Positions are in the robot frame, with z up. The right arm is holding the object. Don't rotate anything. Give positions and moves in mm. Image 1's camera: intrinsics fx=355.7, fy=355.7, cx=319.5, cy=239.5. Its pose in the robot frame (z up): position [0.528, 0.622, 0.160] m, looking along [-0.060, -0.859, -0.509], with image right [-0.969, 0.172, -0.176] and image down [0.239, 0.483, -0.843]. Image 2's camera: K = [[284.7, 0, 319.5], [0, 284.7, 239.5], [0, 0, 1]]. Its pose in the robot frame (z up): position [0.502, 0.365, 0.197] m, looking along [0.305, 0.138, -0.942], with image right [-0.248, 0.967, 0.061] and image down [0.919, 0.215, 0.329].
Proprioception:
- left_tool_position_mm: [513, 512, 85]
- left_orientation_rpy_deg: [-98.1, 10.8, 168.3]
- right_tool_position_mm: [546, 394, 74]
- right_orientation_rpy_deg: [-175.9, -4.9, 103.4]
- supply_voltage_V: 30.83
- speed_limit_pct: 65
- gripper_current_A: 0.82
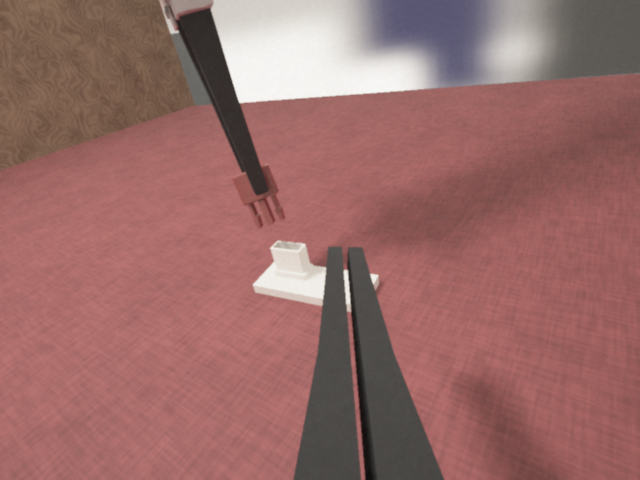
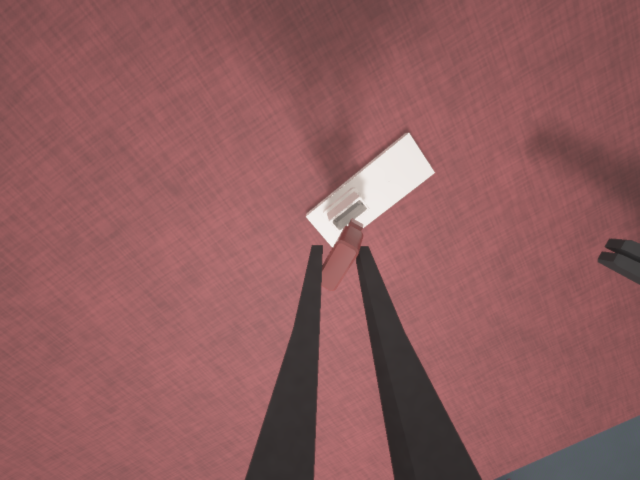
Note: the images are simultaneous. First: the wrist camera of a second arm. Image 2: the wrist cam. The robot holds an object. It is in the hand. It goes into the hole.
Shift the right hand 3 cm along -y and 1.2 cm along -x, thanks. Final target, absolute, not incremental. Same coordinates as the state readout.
[534, 364, 74]
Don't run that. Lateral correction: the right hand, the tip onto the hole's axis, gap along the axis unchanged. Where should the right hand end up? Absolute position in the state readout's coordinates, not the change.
[539, 395, 74]
